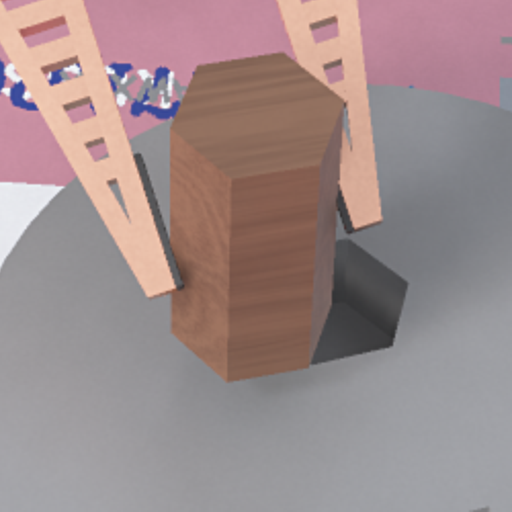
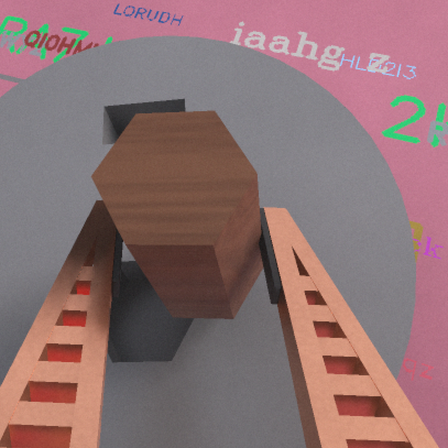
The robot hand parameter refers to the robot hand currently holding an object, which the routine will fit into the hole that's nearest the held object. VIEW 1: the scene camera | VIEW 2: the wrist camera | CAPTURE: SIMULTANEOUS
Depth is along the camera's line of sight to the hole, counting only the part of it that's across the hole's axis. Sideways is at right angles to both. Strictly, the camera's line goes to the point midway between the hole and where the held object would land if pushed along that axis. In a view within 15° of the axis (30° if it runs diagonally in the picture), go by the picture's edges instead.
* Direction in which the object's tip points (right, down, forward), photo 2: [0.19, 0.47, 0.86]
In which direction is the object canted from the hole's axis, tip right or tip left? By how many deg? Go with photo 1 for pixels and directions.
0°
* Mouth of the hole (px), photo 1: [330, 300]
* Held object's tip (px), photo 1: [251, 318]
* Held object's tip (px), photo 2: [203, 266]
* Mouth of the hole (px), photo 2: [142, 309]
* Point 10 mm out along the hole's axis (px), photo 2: [133, 298]
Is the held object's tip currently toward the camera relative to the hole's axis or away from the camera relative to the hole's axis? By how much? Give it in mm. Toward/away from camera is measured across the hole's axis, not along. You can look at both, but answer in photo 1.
Toward, 11.2 mm
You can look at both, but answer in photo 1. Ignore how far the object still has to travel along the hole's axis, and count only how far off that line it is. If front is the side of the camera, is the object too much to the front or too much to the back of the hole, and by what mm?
Too much to the front, 11.2 mm.
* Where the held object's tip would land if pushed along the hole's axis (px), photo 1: [250, 352]
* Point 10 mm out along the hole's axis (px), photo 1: [333, 260]
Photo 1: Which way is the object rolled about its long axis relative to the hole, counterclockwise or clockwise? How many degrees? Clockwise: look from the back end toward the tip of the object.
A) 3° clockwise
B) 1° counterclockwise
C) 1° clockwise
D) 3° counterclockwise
A
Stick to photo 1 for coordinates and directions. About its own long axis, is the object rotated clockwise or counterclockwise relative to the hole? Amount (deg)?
Clockwise, 3°
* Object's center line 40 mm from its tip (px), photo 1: [256, 148]
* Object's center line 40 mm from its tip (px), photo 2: [178, 193]
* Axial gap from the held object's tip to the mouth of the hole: 8.7 mm
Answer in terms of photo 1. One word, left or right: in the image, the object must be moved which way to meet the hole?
right
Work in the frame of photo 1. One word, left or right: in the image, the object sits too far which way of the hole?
left
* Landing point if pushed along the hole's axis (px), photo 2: [207, 277]
